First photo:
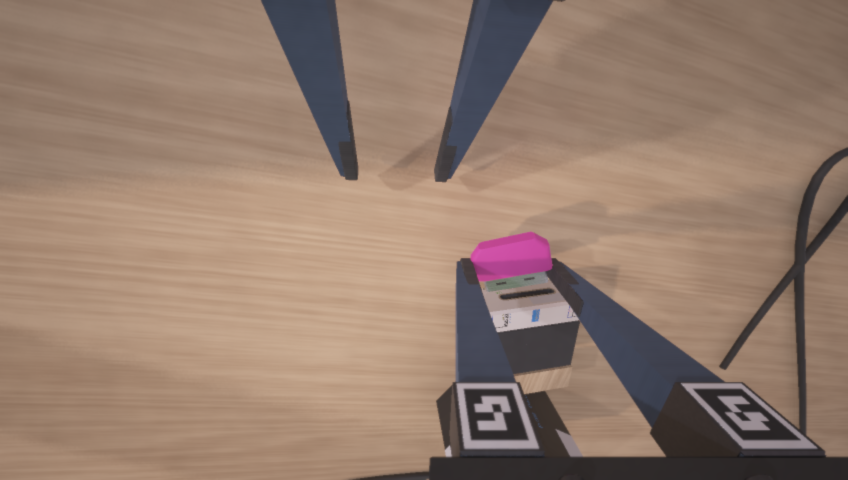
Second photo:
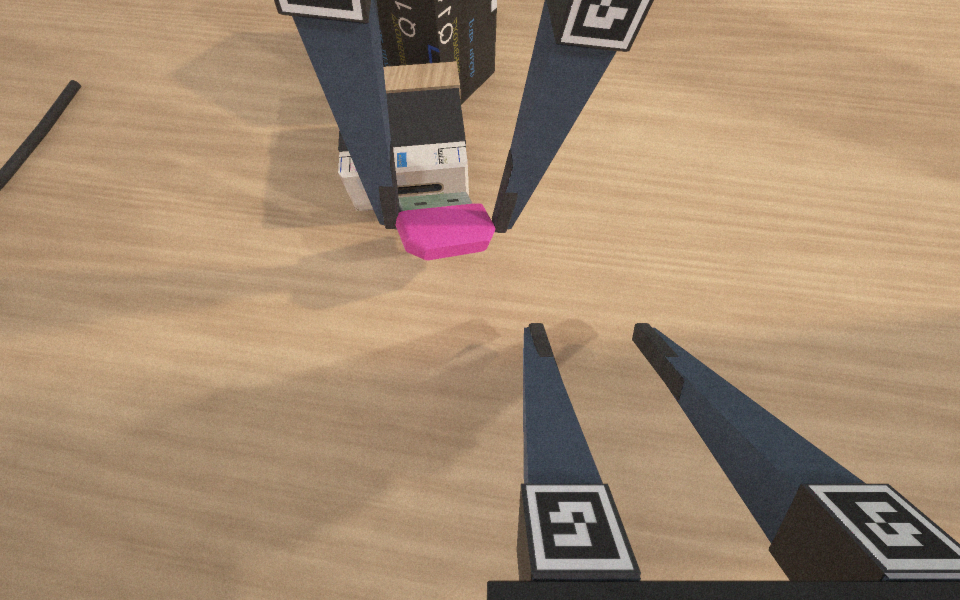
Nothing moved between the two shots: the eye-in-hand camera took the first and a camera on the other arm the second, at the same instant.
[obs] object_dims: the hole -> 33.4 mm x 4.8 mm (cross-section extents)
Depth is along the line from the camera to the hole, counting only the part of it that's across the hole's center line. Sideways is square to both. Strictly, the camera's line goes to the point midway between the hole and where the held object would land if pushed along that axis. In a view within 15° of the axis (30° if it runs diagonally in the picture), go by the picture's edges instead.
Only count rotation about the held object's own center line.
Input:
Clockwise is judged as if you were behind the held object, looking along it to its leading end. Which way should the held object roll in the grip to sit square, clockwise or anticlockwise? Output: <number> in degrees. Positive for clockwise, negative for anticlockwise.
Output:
-8.0
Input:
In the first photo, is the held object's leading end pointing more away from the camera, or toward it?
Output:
Away
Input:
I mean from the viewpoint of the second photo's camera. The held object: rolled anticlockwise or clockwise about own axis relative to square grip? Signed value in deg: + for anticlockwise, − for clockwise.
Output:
-8.0
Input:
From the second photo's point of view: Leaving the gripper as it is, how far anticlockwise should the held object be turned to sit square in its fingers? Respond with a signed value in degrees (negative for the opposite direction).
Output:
8.0
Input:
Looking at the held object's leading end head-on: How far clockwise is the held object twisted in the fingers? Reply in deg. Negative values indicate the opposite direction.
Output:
-8.0
